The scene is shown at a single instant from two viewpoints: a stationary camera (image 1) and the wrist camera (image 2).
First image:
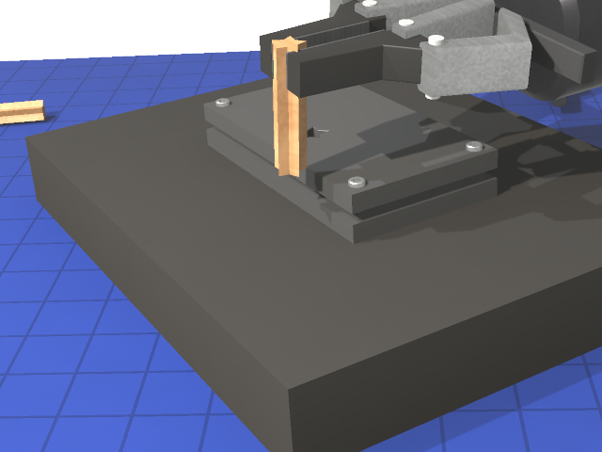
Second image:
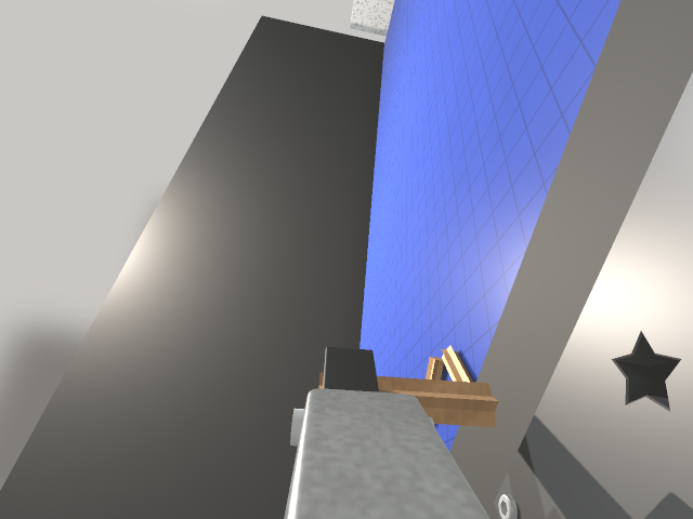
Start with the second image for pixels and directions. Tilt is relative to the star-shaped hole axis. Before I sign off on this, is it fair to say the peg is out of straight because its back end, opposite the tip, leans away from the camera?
Yes

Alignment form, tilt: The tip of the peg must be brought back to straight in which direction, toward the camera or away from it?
The tip must be brought back 4° away from the camera.

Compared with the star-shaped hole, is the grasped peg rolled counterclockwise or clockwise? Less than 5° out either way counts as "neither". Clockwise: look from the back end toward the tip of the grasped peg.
neither

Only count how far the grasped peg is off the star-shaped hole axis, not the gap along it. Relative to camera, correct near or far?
Near

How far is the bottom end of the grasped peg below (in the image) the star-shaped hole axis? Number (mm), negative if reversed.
+10.5

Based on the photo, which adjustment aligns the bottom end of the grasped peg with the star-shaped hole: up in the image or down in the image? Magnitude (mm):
up, 10.5 mm

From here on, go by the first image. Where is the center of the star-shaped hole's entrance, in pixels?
[311, 132]

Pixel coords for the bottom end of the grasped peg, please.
[290, 169]

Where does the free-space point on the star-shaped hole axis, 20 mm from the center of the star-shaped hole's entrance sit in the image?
[308, 78]

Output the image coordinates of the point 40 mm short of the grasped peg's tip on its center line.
[288, 50]

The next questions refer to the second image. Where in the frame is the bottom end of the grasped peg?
[489, 406]

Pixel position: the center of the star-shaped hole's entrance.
[644, 372]

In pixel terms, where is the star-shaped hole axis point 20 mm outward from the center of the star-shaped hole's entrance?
[520, 352]

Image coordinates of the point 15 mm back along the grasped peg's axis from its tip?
[429, 402]

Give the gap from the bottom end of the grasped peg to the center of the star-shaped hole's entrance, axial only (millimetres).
4.0 mm

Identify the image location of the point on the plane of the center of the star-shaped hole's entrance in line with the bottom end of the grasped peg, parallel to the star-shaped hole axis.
[505, 408]

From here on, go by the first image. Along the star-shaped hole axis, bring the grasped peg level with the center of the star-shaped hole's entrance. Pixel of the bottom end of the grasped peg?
[291, 181]

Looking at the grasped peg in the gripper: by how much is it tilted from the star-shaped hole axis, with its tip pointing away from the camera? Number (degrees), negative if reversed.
+5
